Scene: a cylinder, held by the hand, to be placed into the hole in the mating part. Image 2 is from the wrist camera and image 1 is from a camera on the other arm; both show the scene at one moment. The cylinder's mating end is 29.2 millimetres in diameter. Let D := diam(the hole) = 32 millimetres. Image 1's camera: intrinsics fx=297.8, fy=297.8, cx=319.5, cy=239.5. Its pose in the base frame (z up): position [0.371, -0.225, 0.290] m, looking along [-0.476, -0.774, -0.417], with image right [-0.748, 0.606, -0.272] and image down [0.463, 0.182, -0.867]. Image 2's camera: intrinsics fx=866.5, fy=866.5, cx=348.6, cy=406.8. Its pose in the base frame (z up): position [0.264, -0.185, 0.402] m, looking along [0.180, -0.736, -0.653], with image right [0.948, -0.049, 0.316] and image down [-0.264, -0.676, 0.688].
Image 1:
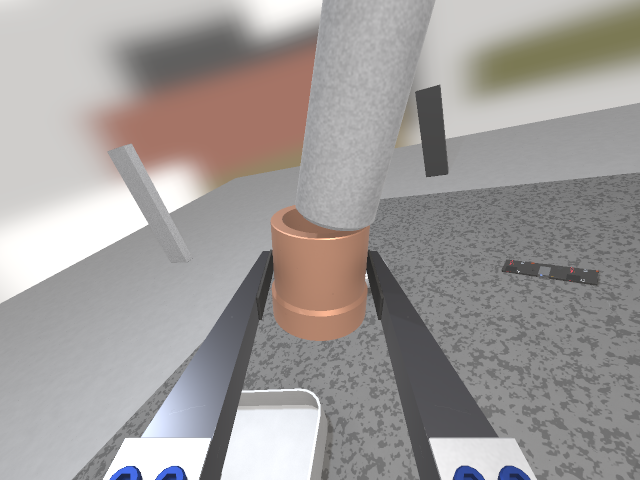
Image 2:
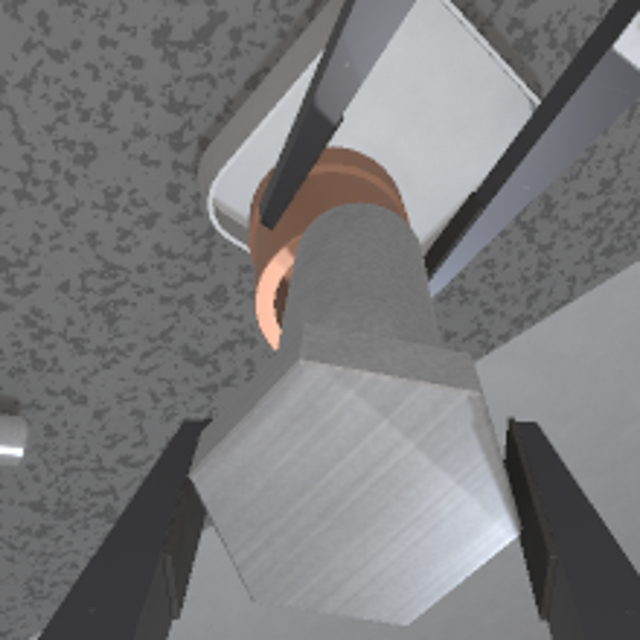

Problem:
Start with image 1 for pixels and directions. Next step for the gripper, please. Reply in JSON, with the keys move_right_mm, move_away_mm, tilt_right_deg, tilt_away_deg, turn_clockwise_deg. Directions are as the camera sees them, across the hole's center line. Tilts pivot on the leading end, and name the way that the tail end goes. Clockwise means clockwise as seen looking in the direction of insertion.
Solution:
{"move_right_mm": -5.3, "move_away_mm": 14.2, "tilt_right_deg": -9, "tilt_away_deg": 3, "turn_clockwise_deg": 0}
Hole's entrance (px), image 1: (320, 217)
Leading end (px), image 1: (334, 214)
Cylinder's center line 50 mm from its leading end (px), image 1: (366, 57)
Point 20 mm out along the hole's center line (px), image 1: (321, 170)
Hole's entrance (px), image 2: (339, 304)
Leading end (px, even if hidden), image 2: (359, 263)
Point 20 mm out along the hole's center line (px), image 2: (346, 349)
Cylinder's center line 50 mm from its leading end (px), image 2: (358, 361)
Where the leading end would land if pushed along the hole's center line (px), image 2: (356, 249)
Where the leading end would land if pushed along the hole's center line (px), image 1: (333, 231)
